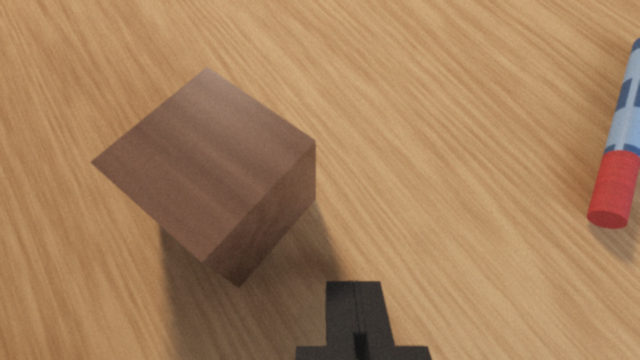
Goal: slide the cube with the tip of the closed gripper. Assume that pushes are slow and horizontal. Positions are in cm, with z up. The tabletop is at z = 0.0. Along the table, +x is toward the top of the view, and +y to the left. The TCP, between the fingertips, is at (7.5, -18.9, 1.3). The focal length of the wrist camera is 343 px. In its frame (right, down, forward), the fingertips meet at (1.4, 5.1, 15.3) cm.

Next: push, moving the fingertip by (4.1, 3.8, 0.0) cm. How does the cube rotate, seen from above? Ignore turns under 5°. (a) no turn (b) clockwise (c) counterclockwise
c

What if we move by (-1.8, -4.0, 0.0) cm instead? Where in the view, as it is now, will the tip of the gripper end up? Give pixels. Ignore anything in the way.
(448, 338)
